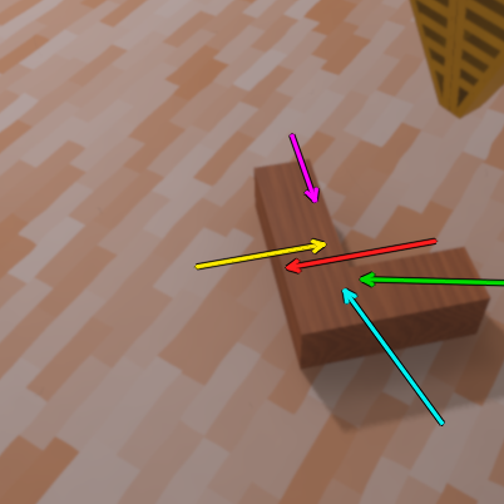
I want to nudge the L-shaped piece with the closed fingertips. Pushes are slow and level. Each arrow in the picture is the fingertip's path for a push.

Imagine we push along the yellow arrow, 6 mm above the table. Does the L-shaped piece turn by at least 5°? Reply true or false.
true
